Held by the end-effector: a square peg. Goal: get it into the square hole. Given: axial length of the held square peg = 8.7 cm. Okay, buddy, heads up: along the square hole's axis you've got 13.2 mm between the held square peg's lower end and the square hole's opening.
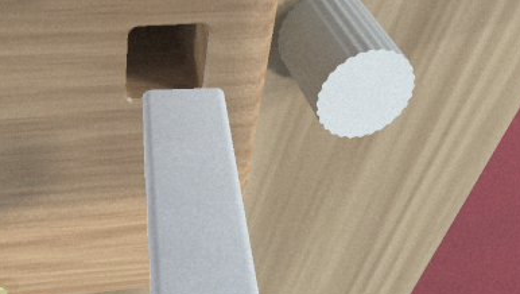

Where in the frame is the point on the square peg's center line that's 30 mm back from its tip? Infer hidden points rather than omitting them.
(195, 244)
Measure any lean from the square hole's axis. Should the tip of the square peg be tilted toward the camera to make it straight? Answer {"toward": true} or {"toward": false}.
{"toward": true}
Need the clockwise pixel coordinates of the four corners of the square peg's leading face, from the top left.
(146, 91), (219, 89), (216, 148), (148, 150)
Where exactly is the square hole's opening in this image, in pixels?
(167, 63)
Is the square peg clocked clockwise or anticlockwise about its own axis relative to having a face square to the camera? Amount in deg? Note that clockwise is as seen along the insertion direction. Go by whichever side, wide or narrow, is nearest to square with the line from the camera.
Clockwise, 6 degrees
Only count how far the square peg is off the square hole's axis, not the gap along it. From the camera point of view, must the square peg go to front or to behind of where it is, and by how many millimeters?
To front, 2.5 mm
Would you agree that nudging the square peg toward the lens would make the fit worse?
No
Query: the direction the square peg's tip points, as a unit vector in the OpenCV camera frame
[-0.04, -0.69, 0.73]
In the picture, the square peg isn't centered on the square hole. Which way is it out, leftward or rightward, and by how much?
Leftward, 1.2 mm
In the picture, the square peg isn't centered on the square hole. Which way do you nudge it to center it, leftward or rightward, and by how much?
Rightward, 1.2 mm
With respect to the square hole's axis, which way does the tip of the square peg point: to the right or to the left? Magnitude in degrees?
Right, 9 degrees
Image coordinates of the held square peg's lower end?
(182, 120)
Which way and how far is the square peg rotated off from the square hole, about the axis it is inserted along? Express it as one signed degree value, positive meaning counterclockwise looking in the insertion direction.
+4°
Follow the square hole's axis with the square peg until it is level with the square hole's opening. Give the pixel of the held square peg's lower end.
(165, 77)
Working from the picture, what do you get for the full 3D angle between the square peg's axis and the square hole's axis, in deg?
10 degrees
